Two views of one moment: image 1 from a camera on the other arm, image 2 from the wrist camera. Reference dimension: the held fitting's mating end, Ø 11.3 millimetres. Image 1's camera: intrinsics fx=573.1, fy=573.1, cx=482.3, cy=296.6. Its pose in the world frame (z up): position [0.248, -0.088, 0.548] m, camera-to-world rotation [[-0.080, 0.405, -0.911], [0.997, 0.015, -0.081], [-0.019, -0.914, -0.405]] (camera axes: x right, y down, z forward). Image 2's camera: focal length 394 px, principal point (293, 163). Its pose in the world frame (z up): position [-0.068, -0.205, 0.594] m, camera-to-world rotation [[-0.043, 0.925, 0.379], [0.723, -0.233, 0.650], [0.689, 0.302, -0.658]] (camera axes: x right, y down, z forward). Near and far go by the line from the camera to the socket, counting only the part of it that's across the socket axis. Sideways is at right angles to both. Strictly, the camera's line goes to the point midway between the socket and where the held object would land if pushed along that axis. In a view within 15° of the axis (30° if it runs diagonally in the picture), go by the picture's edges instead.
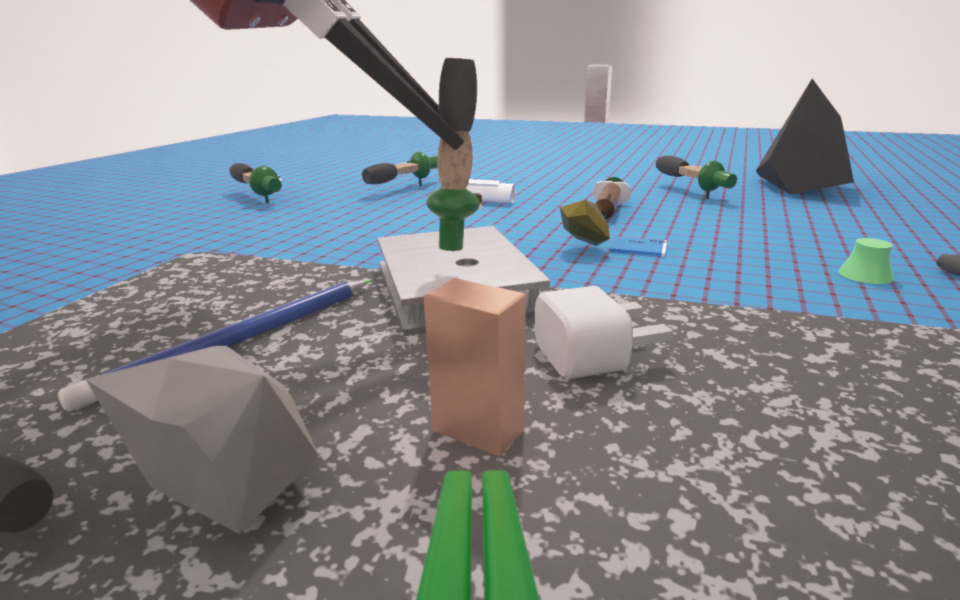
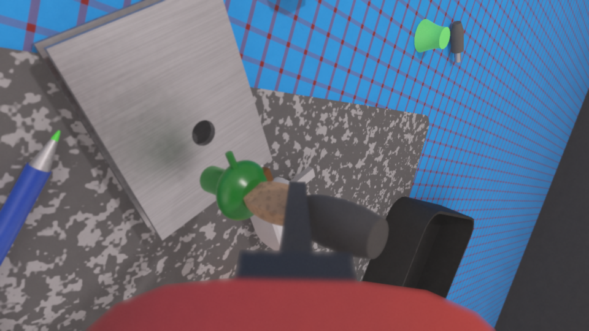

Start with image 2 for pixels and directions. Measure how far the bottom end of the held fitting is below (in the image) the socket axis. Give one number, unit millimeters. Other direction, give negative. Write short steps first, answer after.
Tip at (210, 178), socket at (203, 133)
Gap along the axis ≈ 12.6 mm
Pushed straight in, it lands at (194, 169)
Its miss has a component of 36.2 px down in the image
Scale that way ≈ 2.29 px/mm
Offset = 36.2 / 2.29 = 15.8 mm
So: 15.8
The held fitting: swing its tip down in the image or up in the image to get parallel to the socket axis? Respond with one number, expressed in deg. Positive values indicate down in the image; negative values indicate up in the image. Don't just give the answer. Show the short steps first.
Tip at (210, 178)
50 mm back along its center line: (300, 210)
If it were straight, that would be at (292, 227)
The difference has a component of 18.0 px up in the image
At about 2.98 px/mm, that's 18.0 / 2.98 = 6.0 mm
Its tail end leans asin(6.0 / 50) = 7° that way, so its tip points down in the image
So: -7
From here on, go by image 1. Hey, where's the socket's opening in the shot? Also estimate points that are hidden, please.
(467, 262)
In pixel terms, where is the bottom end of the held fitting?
(450, 248)
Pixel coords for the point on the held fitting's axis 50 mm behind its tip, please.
(456, 134)
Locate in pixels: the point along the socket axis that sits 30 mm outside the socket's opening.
(465, 202)
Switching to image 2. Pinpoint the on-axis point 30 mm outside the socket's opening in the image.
(245, 152)
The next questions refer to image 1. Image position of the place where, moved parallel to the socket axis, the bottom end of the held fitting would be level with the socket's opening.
(451, 274)
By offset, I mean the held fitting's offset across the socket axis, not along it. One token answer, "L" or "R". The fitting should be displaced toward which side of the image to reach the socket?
R
